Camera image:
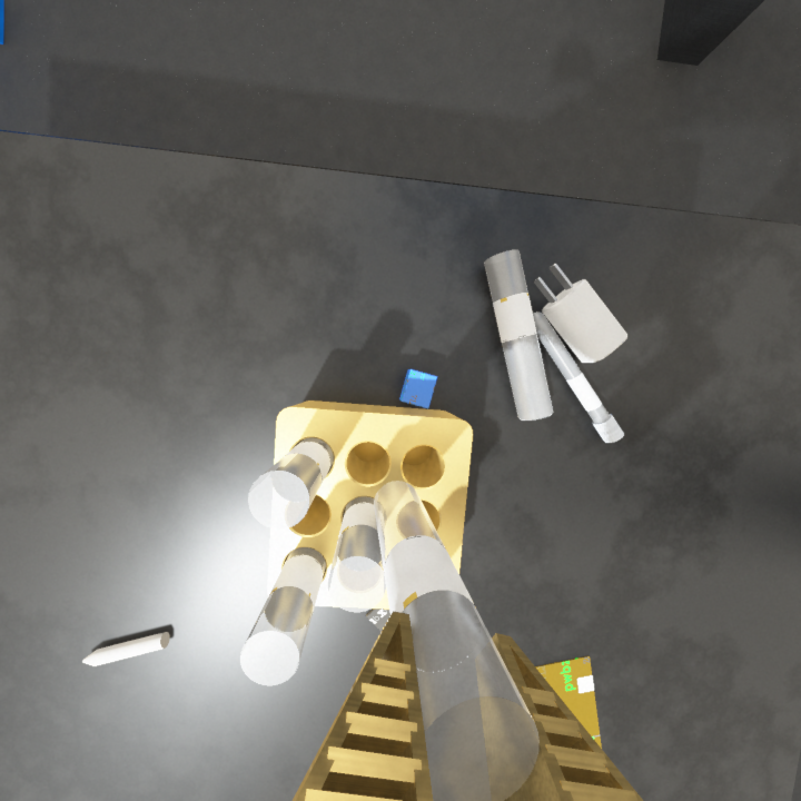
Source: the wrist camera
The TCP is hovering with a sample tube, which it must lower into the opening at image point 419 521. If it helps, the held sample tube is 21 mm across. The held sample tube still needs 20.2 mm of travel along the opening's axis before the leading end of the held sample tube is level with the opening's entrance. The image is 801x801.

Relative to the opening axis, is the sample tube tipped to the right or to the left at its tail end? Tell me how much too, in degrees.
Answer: Right, 4.0°
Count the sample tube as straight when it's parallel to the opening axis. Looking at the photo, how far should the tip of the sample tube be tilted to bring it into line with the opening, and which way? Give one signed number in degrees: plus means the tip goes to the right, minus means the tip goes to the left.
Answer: 4.0°
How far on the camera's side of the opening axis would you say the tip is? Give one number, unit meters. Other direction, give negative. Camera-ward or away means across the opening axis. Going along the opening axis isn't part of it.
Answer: 0.0210
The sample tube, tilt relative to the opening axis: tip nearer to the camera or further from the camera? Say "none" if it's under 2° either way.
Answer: Nearer
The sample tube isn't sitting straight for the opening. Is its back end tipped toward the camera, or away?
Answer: Away
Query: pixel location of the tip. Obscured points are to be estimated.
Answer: (396, 501)
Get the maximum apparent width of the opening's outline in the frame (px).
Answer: 43 px
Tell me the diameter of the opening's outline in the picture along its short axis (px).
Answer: 41 px
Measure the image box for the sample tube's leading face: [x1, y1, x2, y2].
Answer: [375, 482, 416, 521]
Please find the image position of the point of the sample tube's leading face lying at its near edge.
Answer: (391, 482)
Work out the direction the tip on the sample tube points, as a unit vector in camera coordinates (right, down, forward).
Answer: [-0.12, -0.10, 0.99]
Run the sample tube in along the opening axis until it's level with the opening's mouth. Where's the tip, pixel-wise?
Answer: (394, 487)
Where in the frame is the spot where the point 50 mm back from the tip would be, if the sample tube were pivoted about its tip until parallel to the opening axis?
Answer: (404, 562)
